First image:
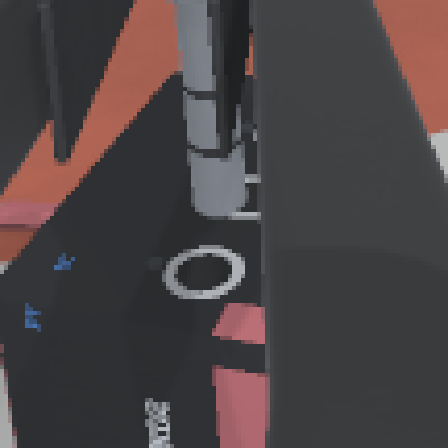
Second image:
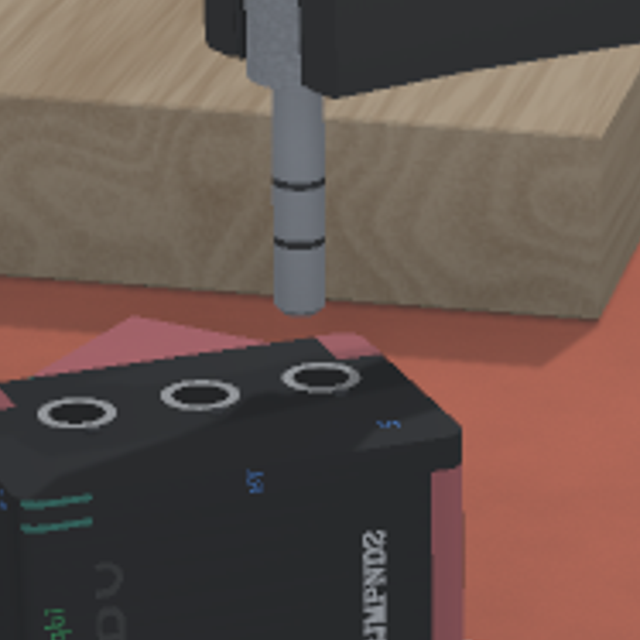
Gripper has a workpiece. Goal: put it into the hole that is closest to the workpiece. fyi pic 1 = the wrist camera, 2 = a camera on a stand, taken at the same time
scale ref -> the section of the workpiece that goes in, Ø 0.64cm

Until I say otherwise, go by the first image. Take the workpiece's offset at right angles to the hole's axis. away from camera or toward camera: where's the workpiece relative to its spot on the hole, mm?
away from camera, 0.9 mm

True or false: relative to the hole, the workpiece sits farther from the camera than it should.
True

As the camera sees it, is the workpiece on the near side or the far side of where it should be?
the far side

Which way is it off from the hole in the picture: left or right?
Right
